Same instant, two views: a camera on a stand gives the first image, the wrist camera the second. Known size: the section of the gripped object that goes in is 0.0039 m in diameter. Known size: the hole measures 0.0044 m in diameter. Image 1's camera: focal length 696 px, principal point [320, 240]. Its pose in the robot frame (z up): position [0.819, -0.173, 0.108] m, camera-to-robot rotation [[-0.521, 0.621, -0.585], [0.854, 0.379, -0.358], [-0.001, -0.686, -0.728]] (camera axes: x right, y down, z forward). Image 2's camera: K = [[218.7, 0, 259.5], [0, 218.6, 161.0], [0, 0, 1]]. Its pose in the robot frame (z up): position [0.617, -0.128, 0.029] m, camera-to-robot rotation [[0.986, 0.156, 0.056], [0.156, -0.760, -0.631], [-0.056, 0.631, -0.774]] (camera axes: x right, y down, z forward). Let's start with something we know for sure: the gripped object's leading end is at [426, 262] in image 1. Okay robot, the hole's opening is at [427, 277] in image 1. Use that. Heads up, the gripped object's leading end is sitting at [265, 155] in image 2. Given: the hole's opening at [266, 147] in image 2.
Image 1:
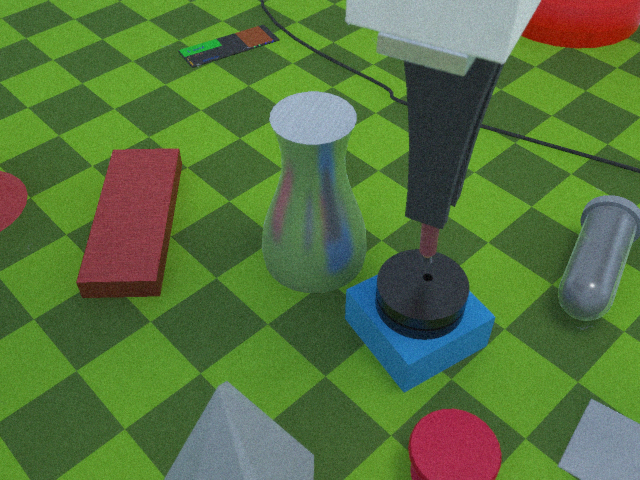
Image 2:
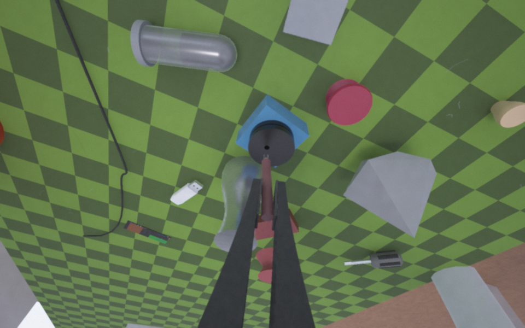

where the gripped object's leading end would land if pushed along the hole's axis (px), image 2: [266, 149]
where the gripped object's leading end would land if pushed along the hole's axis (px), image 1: [424, 275]
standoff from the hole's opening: 8.8 mm

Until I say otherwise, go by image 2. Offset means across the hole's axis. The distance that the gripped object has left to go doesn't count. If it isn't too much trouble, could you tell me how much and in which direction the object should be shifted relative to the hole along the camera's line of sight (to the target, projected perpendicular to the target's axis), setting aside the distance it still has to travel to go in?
1.7 mm toward the camera

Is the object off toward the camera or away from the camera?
away from the camera
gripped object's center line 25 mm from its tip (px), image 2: [266, 177]
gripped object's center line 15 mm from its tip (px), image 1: [429, 238]

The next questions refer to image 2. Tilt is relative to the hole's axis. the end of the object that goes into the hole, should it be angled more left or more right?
right

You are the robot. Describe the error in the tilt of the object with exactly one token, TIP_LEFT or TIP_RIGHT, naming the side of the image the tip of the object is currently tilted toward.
TIP_LEFT

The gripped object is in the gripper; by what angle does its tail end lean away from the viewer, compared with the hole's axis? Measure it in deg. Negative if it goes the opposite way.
1

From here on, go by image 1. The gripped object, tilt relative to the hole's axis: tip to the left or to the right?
right

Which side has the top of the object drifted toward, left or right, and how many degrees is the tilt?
Left, 2°
